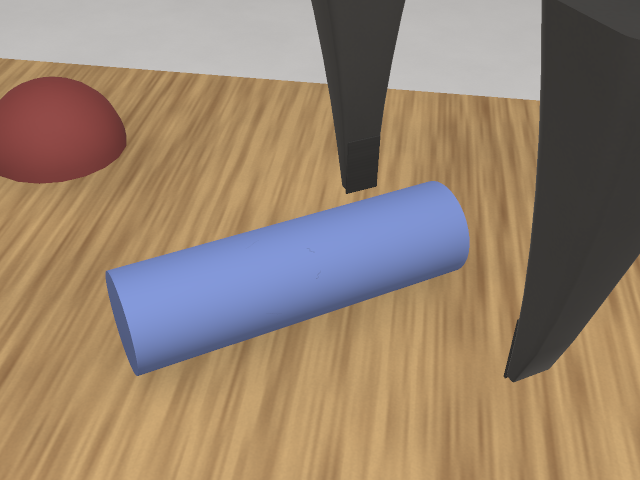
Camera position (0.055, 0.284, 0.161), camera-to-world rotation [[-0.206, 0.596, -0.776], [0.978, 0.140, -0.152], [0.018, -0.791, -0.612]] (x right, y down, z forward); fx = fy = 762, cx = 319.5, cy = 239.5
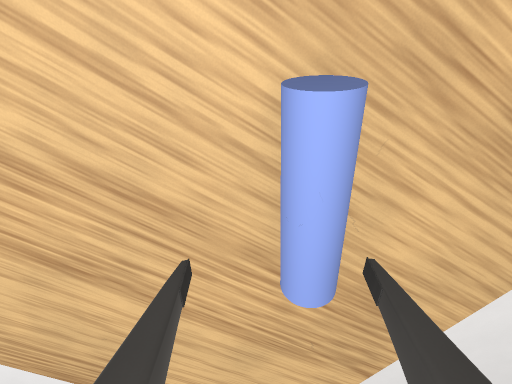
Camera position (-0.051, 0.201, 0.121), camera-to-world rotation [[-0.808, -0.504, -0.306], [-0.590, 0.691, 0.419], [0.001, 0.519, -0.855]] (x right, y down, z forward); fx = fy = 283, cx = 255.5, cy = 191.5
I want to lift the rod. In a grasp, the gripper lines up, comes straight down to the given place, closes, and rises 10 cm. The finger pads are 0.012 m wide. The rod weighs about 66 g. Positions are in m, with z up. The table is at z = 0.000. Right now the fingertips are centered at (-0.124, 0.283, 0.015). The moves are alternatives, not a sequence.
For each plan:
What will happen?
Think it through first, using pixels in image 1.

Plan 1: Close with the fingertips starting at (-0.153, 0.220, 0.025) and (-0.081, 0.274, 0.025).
Open fingertips: (255, 163) and (384, 339)
Their height above the table: 0.025 m
Way in: clear.
The fingers overlap it by 0.005 m from their tips.
They meet a corner or a slope.
That's too steep for friction to hold.
Answer: It slips out of the fingers as they lift.

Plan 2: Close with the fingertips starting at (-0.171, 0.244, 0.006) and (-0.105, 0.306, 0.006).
Open fingertips: (332, 192) and (501, 347)
Their height above the table: 0.006 m
Way in: clear.
The fingers overlap it by 0.024 m from their tips.
Width at the pads: 0.030 m
Once gripped, the pads press on it about 5° from head-on.
Weight: about 66 g
Center of mass: (294, 270), 0.039 m horizontally from the middle of where it's gripped
The pads can hold that.
Answer: It's held firmly, and lifts cleanly.

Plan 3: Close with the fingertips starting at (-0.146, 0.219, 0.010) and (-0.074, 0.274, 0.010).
Open fingertips: (245, 212) and (374, 399)
Their height above the table: 0.010 m
Way in: clear.
The fingers overlap it by 0.020 m from their tips.
Width at the pads: 0.029 m
Once gripped, the pads press on it head-on.
Weight: about 66 g
Center of mass: (294, 270), 0.001 m horizontally from the middle of where it's gripped
The pads can hold that.
Answer: It's held firmly, and lifts cleanly.

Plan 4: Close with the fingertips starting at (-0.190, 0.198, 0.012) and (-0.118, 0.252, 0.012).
Open fingertips: (225, 137) and (324, 275)
Their height above the table: 0.012 m
Way in: a finger hits the rod at (307, 232).
Answer: A finger hits the rod on the way in.

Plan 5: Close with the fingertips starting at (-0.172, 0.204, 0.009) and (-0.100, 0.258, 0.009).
Open fingertips: (228, 169) and (334, 325)
Their height above the table: 0.009 m
Way in: clear.
The fingers overlap it by 0.021 m from their tips.
Width at the pads: 0.029 m
Once gripped, the pads press on it head-on.
Weight: about 66 g
Center of mass: (294, 270), 0.003 m horizontally from the middle of where it's gripped
The pads can hold that.
Answer: It's held firmly, and lifts cleanly.

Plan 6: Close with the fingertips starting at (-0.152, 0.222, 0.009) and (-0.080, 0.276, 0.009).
Open fingertips: (259, 205) and (384, 387)
Their height above the table: 0.009 m
Way in: clear.
The fingers overlap it by 0.021 m from their tips.
Width at the pads: 0.029 m
Once gripped, the pads press on it head-on.
Weight: about 66 g
Center of mass: (294, 270), 0.005 m horizontally from the middle of where it's gripped
The pads can hold that.
Answer: It's held firmly, and lifts cleanly.

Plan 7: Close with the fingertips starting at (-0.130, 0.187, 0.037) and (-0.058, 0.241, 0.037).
Open fingertips: (128, 156) and (225, 350)
Their height above the table: 0.037 m
Way in: clear.
Between the pads: nothing. They close 0.007 m short of it.
Answer: The fingers miss it, and close on air.

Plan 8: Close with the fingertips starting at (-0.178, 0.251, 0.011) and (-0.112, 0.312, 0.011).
Open fingertips: (355, 173) and (528, 321)
Their height above the table: 0.011 m
Way in: clear.
The fingers overlap it by 0.019 m from their tips.
Width at the pads: 0.030 m
Once gripped, the pads press on it head-on.
Weight: about 66 g
Center of mass: (294, 270), 0.050 m horizontally from the middle of where it's gripped
The pads can hold that.
Answer: It's held firmly, and lifts cleanly.
